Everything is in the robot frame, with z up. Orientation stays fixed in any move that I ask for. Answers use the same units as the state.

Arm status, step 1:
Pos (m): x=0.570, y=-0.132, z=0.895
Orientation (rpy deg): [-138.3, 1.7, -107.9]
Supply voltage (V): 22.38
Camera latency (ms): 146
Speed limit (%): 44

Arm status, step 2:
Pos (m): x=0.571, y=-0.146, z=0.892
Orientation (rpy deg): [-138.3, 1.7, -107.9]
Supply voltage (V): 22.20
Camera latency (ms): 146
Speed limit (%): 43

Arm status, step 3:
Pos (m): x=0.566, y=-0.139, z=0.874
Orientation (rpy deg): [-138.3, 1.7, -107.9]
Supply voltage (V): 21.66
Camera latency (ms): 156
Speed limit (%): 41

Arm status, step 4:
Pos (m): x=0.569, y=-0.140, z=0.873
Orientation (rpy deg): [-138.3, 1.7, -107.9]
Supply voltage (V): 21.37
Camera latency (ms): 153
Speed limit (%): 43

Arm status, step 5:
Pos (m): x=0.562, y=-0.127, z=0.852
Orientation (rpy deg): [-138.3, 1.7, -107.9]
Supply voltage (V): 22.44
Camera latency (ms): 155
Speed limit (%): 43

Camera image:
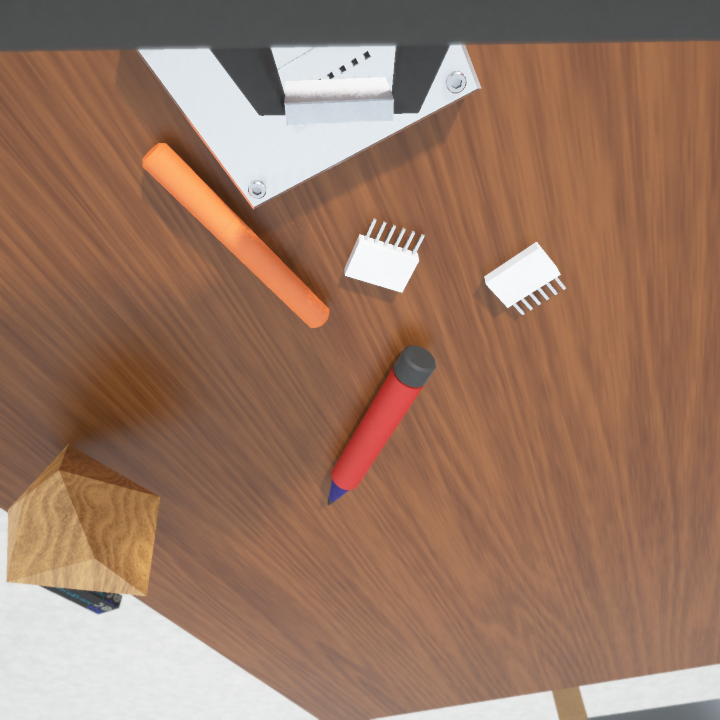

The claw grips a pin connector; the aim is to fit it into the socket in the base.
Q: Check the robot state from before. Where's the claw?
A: x=0.562, y=-0.127, z=0.852
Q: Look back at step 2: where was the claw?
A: x=0.571, y=-0.146, z=0.892
